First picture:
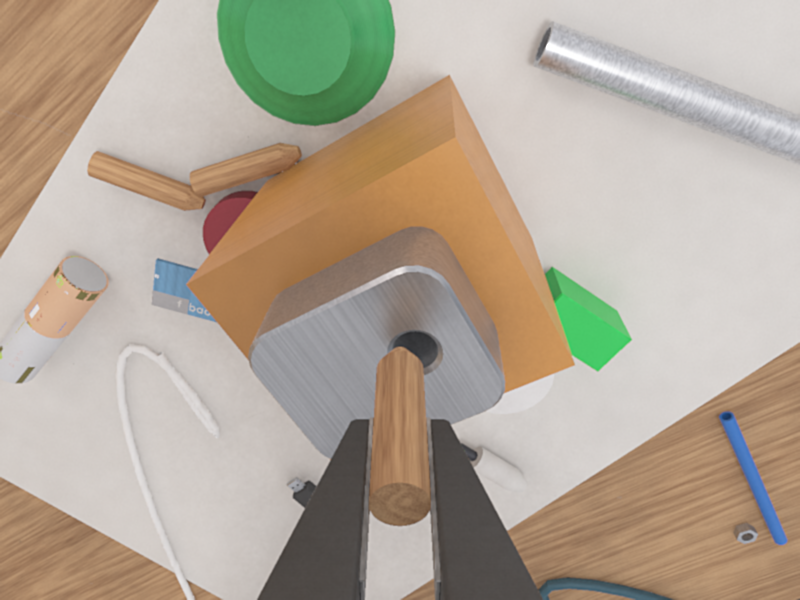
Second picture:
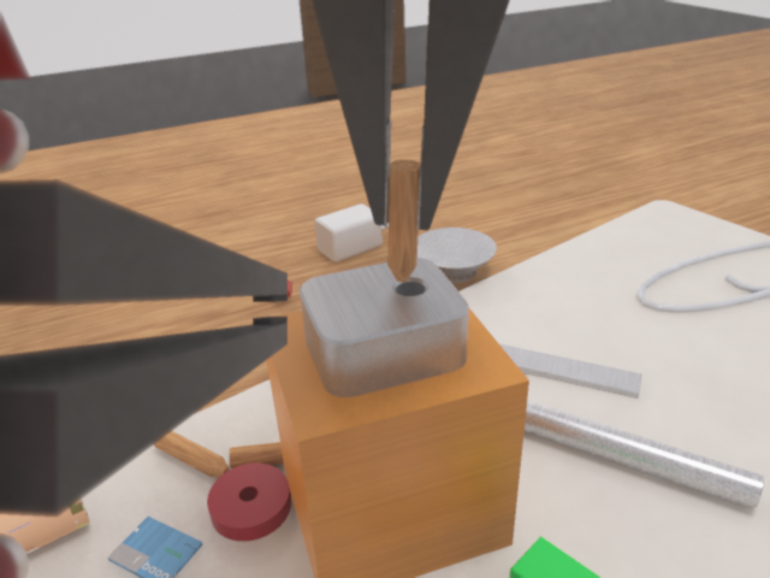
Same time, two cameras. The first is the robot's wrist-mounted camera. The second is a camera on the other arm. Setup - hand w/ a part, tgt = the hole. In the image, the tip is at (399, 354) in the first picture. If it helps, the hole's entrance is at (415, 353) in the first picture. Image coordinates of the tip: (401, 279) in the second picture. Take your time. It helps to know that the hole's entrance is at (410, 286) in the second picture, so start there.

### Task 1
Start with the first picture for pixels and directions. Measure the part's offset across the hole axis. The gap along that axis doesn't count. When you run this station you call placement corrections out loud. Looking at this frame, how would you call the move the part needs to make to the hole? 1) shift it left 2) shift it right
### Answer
2
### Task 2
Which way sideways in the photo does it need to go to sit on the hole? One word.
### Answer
right
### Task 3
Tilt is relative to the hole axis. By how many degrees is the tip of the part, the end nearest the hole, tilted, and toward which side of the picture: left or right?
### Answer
3° to the left
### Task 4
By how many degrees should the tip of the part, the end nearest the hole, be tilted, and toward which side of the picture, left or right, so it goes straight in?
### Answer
3° to the right
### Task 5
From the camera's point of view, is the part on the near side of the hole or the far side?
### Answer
The near side.
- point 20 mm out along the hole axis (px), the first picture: (411, 407)
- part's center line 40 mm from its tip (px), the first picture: (399, 482)
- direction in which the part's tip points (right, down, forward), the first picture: [0.00, -0.49, 0.87]
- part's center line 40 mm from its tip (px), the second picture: (405, 179)
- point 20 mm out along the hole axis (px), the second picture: (409, 238)
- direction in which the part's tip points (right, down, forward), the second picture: [-0.02, 0.84, 0.54]
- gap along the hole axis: 2.2 mm
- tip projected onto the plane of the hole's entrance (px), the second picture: (401, 284)
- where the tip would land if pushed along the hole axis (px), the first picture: (400, 349)
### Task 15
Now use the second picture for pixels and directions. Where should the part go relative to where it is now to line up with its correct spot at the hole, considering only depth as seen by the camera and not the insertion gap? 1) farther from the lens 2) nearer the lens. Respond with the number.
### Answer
2
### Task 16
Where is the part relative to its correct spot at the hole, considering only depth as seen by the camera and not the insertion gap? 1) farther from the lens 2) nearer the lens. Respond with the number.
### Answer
1
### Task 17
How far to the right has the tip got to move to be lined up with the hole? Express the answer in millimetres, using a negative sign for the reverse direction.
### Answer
3.3
